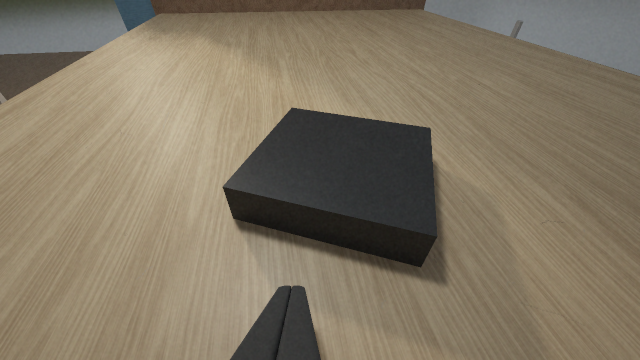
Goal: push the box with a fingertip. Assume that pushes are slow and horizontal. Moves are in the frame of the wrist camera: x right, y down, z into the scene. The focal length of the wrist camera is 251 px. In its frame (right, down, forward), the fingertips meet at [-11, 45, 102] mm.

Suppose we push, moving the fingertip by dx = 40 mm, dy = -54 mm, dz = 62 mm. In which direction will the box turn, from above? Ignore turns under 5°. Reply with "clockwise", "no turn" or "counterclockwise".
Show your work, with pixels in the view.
The push goes from [291, 290] to [363, 165].
In the view, it goes mostly up.
The center of mass is at [341, 168]. Projected to the push's height, it's at [342, 161].
The push's line passes right of the center of mass.
Pushing up, right of the center of mass, turns it counterclockwise.
Answer: counterclockwise

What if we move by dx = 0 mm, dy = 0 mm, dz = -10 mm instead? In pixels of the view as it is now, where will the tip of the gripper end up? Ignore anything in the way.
[288, 302]

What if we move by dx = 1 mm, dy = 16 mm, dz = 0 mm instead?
[293, 330]

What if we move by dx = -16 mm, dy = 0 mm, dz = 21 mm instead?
[264, 271]

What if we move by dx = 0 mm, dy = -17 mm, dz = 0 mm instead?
[291, 246]

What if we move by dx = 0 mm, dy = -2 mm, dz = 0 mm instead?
[291, 286]
